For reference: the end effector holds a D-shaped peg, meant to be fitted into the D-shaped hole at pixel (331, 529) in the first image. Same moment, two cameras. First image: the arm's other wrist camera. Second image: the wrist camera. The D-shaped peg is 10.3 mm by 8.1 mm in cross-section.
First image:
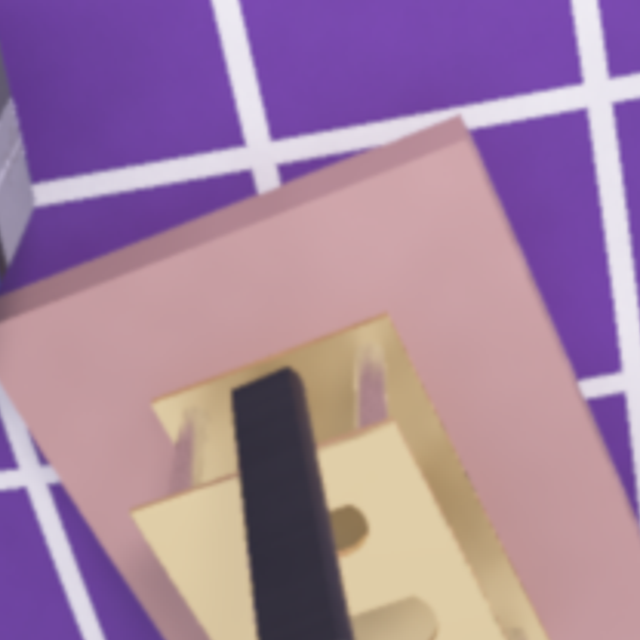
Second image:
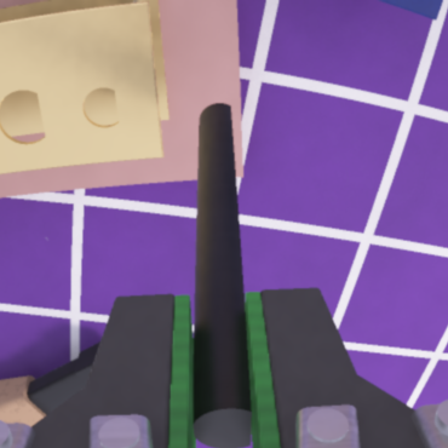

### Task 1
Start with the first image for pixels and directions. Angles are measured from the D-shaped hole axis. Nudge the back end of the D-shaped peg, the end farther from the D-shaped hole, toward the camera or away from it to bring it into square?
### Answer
Away from it
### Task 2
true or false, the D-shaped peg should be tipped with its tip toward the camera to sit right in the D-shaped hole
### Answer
true
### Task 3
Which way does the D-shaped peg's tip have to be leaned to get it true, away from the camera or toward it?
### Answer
Toward
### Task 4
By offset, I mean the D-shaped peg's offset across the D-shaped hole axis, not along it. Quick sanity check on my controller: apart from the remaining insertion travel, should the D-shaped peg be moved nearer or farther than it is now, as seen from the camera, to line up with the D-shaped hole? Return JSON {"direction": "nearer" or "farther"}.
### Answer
{"direction": "farther"}
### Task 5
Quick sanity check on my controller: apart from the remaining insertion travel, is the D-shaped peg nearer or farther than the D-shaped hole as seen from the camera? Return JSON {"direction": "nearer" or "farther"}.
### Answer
{"direction": "nearer"}
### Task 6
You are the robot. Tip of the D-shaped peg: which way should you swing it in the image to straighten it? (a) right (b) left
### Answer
a
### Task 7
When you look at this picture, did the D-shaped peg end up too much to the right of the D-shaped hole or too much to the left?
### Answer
left
